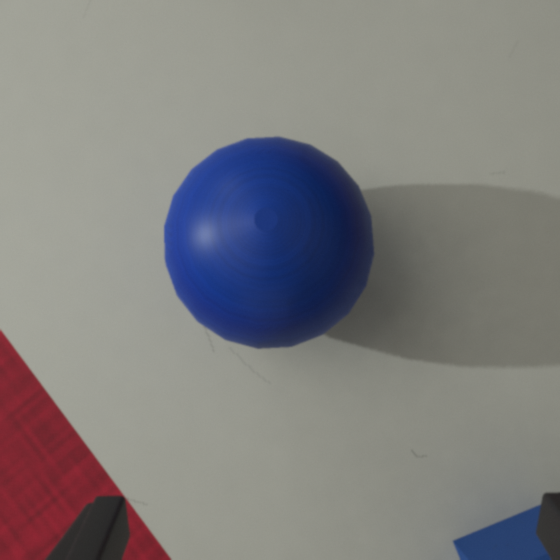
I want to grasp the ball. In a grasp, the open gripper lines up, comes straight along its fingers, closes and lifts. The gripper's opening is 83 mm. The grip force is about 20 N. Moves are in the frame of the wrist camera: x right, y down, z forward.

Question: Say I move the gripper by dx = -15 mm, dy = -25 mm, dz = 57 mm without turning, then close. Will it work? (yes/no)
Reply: no

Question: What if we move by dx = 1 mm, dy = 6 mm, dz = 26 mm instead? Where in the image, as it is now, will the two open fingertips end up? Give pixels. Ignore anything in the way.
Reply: (162, 490) and (489, 488)

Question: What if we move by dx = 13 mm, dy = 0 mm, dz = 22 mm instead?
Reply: (206, 475) and (545, 472)
